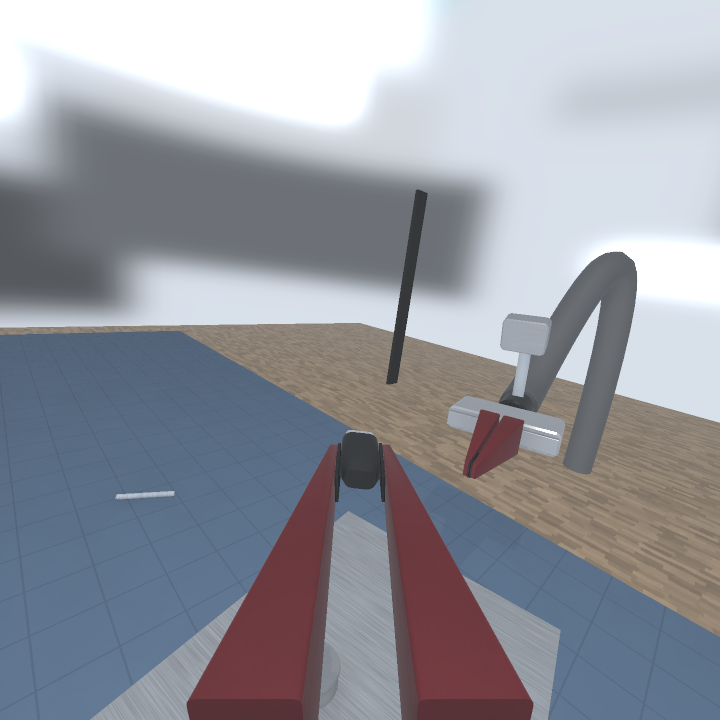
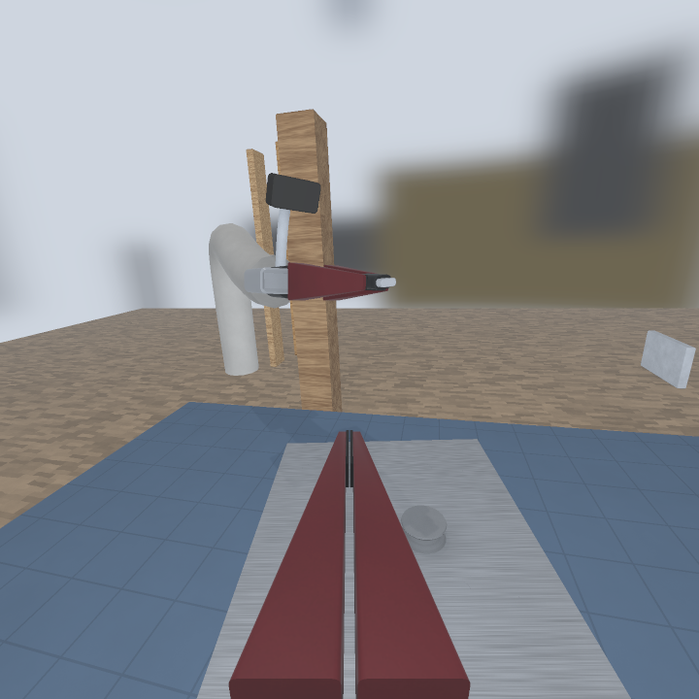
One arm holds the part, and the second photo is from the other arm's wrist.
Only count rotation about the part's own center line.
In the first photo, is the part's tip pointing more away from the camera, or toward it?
Away
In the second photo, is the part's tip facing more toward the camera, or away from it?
Toward
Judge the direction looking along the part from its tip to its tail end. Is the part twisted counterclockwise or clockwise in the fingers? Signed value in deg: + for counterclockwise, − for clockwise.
7.4
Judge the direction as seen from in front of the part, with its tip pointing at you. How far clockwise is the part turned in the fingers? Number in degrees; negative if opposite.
-7.4
